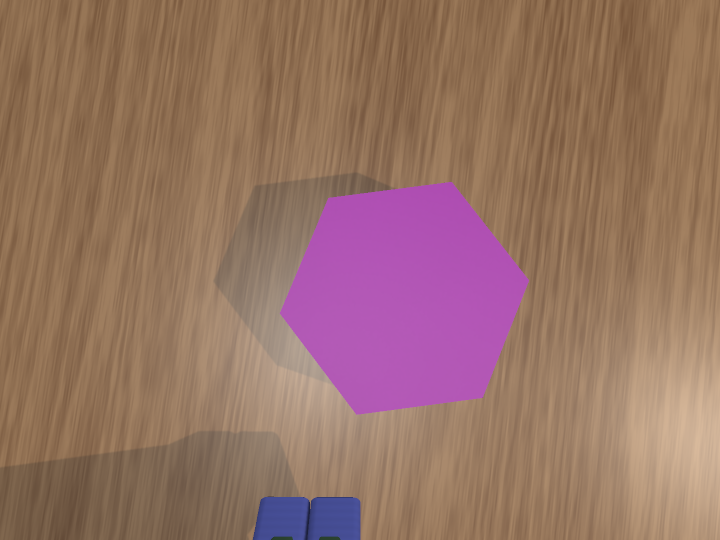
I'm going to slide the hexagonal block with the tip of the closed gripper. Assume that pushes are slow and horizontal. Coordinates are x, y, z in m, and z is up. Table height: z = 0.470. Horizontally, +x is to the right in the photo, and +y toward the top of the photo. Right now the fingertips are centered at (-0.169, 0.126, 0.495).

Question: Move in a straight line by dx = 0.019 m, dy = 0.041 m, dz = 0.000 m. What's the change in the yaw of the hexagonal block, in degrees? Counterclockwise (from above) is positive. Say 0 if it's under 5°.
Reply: 0

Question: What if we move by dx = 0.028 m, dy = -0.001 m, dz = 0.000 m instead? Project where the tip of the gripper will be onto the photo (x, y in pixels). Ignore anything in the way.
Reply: (438, 530)

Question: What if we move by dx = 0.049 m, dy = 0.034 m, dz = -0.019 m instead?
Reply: (510, 359)

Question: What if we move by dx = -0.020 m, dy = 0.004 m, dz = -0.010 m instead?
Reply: (232, 489)
